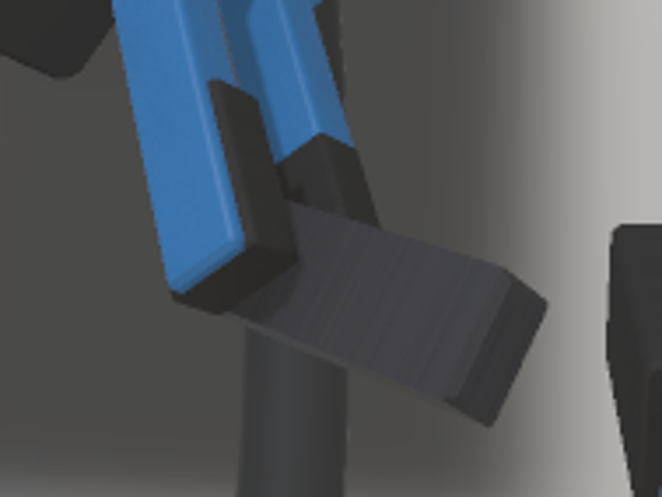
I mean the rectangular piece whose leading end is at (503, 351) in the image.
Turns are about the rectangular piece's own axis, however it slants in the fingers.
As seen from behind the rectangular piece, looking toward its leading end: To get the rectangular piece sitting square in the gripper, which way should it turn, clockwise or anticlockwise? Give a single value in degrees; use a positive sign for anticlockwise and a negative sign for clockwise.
-8

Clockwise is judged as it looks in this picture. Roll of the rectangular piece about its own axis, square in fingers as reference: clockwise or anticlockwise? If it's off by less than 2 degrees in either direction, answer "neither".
clockwise

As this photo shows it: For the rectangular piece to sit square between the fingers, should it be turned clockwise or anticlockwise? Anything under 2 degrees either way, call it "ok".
anticlockwise
